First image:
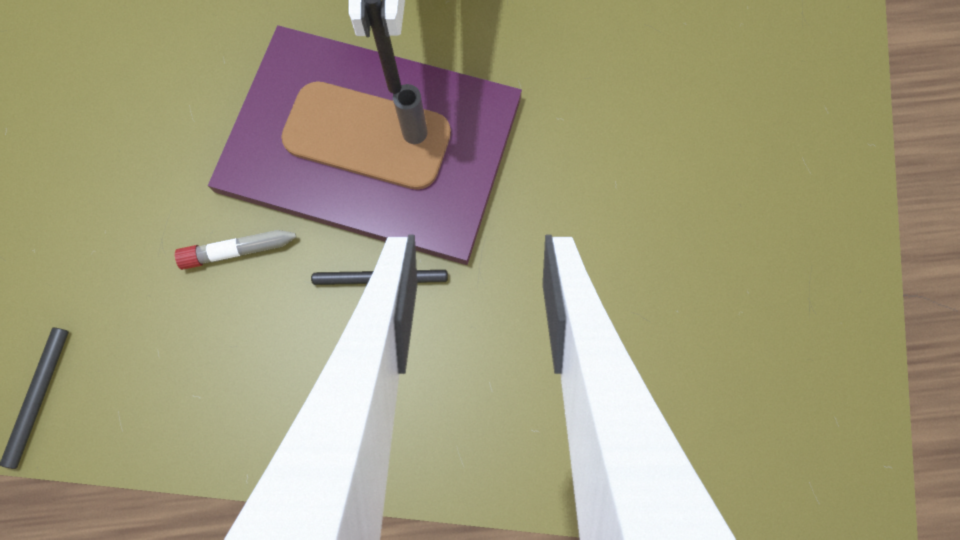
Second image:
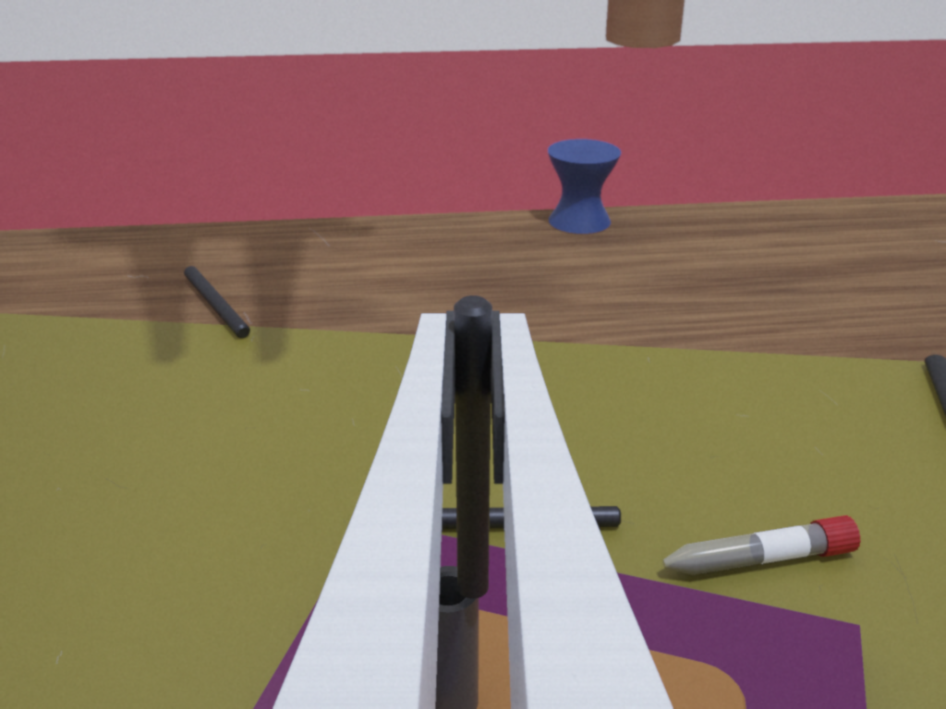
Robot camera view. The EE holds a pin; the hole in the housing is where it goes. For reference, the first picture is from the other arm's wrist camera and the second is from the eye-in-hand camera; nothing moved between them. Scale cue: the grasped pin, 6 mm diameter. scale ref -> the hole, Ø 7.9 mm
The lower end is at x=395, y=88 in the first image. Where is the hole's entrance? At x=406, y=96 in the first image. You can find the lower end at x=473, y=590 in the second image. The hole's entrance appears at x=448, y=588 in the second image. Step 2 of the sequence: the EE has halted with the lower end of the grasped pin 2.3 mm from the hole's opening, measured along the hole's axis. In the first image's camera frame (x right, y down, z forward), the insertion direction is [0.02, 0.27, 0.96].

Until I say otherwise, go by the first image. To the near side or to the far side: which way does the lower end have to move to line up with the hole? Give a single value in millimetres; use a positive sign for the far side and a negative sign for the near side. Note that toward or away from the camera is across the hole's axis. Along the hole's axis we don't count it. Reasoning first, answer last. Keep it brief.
The first image: lower end at x=395, y=88, hole at x=406, y=96
The second image: lower end at x=473, y=590, hole at x=448, y=588
Let g be the gap along the axis, d the offset away from the first image's camera, and s the offset to the right in the first image
s ≈ -4.1 mm
In the first image it looks 4.3 mm out along the axis: 0.5 g + 0.87 d + 0.01 s = 4.3
In the second image it looks -0.5 mm out along the axis: 0.69 g - 0.71 d - 0.14 s = -0.5
Solving: g = 2.2 mm, d = 3.7 mm
Answer: -3.7
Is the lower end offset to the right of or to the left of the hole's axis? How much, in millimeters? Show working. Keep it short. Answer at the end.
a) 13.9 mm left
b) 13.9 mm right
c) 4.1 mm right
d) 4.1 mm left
Lower end at x=395, y=88, hole at x=406, y=96
Gap along the axis ≈ 2.3 mm
Pushed straight in, it lands at x=395, y=91
Its miss has a component of 9.5 px left
Scale that way ≈ 2.32 px/mm
Offset = 9.5 / 2.32 = 4.1 mm
Answer: d
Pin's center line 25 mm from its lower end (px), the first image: x=386, y=56
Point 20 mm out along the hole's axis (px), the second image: x=446, y=511
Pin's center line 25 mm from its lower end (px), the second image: x=473, y=490
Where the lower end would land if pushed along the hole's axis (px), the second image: x=473, y=598
